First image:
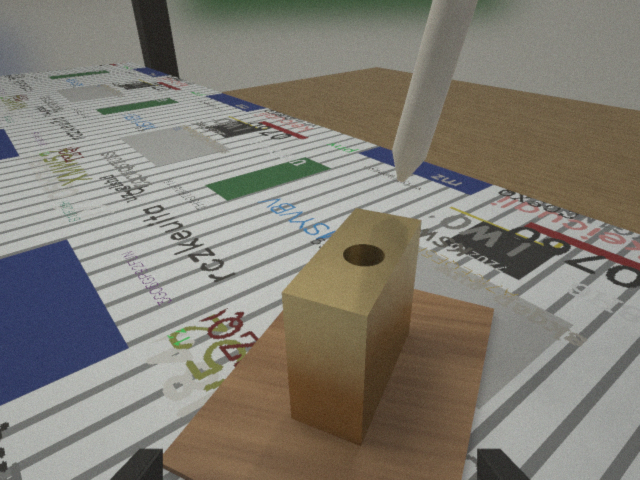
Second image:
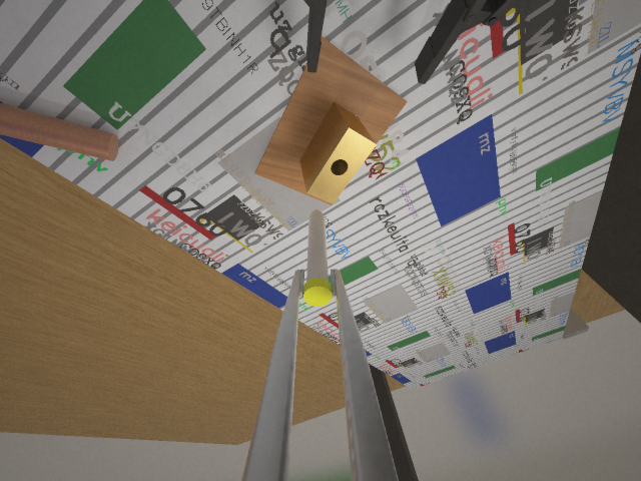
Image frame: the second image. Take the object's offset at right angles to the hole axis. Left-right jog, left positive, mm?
-30.4 mm
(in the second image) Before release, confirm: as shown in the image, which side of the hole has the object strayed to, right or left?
Left
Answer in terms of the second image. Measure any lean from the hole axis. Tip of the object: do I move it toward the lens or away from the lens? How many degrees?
Toward the lens, 12°
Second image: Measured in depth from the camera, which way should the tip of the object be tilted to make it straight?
Toward the camera
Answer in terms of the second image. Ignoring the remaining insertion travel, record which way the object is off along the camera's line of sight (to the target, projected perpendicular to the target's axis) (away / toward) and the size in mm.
Away, 26.2 mm
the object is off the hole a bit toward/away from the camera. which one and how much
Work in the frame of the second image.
away, 26.2 mm
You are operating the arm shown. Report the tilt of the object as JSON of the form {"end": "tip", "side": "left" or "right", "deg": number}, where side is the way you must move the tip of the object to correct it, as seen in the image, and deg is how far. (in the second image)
{"end": "tip", "side": "left", "deg": 5}
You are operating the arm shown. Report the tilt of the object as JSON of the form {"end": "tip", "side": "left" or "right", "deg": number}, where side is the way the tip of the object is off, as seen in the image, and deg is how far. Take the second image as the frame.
{"end": "tip", "side": "right", "deg": 5}
